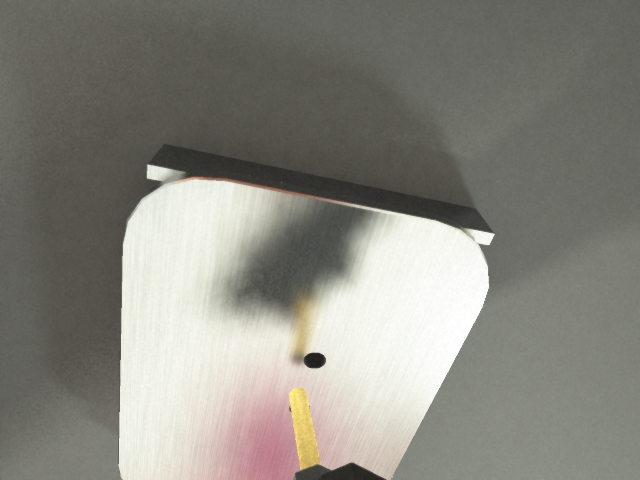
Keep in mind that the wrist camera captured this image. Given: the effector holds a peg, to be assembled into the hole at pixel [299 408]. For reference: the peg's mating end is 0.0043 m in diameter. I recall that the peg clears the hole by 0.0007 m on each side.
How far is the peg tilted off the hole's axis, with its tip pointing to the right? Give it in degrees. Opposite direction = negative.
-8

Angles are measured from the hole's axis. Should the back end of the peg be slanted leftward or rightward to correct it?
It should be slanted leftward.

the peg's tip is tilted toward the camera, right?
no

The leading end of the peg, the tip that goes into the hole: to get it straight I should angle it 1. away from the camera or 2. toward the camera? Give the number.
2

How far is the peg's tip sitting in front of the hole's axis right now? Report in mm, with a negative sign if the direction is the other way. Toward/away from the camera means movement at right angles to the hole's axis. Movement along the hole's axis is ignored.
12.4

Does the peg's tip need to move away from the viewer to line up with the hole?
yes

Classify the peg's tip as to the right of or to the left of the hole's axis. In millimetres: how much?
0.5 mm left
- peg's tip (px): (297, 394)
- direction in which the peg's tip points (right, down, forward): [-0.18, -0.45, 0.88]

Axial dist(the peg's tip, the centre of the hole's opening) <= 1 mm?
no
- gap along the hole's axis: 5.9 mm
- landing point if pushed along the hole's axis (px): (297, 375)
